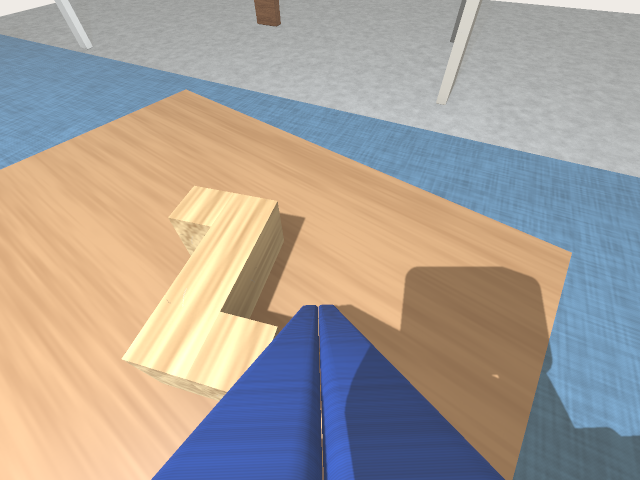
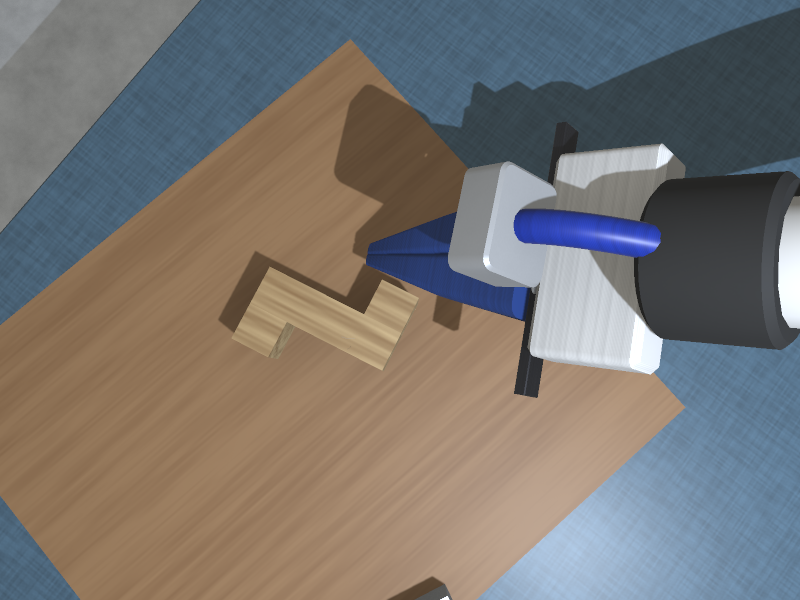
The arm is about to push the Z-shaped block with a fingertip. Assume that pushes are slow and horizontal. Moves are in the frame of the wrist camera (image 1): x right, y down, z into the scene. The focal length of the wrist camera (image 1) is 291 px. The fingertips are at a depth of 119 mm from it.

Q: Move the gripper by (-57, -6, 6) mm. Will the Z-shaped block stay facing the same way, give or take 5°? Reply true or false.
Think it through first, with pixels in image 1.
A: The push goes from (318, 316) to (184, 299).
In image 1, it goes mostly left.
The center of mass is at (224, 283).
The push's line passes below the center of mass.
Pushing left, below the center of mass, turns it clockwise.
Answer: false

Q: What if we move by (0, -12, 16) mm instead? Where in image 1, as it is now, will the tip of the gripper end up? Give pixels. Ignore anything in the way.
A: (318, 281)

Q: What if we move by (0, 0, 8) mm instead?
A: (318, 312)
